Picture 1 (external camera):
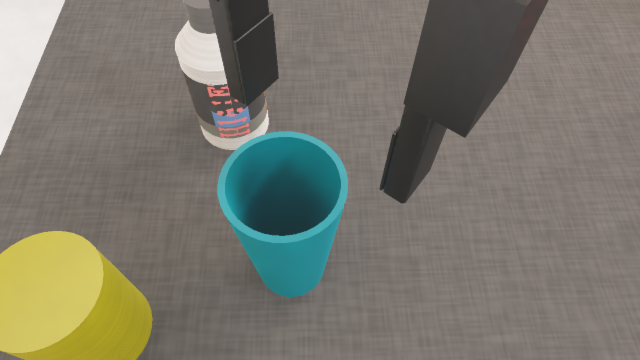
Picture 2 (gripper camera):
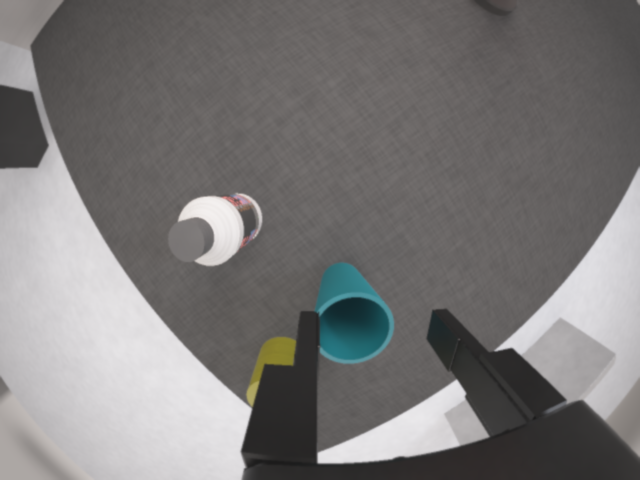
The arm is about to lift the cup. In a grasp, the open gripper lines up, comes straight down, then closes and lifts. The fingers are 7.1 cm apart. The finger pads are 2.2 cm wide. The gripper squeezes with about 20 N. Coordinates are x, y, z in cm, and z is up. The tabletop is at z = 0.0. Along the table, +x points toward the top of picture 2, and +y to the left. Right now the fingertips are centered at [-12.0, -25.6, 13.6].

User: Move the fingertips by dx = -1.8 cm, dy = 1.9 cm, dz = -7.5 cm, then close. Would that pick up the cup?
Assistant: No.

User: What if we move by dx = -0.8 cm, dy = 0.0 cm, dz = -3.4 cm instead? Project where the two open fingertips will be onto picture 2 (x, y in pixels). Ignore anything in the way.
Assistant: [318, 314] and [411, 313]

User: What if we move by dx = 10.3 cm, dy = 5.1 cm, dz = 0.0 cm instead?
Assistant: [225, 153] and [356, 153]

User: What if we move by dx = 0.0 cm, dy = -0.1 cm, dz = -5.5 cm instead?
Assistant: [320, 292] and [405, 292]

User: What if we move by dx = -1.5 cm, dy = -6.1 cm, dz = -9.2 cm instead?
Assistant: [381, 291] and [446, 289]

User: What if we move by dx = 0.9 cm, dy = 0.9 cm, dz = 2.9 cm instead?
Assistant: [301, 341] and [436, 337]

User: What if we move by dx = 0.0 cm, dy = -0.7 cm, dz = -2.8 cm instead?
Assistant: [329, 307] and [424, 306]

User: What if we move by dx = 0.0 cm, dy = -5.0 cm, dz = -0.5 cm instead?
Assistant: [396, 320] and [486, 313]

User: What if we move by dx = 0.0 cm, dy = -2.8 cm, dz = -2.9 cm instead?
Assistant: [358, 306] and [447, 303]
